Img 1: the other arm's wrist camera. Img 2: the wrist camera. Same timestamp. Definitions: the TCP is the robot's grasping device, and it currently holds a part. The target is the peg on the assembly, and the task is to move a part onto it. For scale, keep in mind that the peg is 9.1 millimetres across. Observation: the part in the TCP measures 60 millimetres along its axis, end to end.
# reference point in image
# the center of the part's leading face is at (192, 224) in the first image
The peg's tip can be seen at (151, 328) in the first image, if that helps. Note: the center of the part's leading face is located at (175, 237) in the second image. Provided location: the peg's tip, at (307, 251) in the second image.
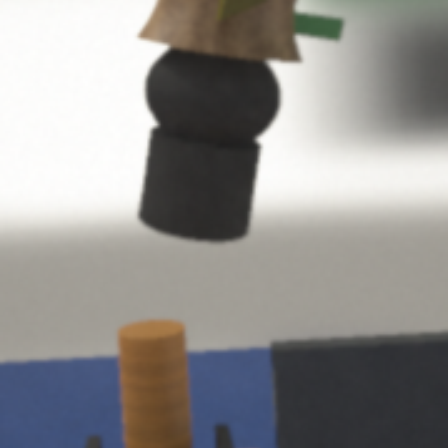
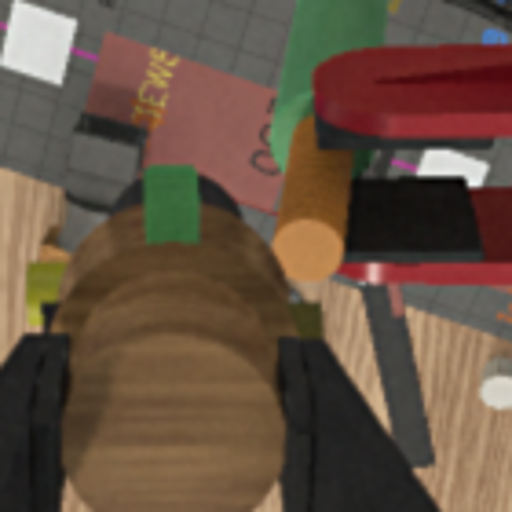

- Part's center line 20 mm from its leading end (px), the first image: (212, 94)
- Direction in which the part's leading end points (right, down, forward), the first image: [-0.14, 0.98, 0.15]
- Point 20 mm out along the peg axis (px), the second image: (295, 334)
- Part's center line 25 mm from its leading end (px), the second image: (174, 308)
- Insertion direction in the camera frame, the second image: [0.10, -0.58, 0.81]
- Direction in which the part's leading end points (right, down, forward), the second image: [-0.04, -0.41, 0.91]
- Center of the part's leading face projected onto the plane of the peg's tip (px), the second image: (187, 195)
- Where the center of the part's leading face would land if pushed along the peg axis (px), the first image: (197, 297)
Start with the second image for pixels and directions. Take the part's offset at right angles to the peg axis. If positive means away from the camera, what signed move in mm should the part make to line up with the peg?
+4 mm
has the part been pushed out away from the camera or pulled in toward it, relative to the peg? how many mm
pulled in toward the camera, 4 mm
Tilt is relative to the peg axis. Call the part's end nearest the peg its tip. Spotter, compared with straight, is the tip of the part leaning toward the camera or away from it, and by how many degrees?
Away from the camera, 13°
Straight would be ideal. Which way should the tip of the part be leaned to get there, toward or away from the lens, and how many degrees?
Toward the lens, 13°
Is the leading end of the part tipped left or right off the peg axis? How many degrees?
5 degrees left
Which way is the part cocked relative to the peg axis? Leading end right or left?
Left
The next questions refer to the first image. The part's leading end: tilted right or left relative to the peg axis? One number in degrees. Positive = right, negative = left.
-12
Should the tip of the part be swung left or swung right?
It should be swung right.
